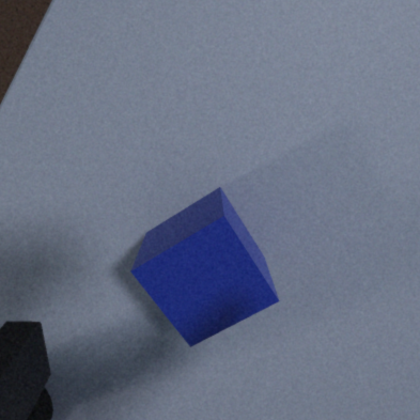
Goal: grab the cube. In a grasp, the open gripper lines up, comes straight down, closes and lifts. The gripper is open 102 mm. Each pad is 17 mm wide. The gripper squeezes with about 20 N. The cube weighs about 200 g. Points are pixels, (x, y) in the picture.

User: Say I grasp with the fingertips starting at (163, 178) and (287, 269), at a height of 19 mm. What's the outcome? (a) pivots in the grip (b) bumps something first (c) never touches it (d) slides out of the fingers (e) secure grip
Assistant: e
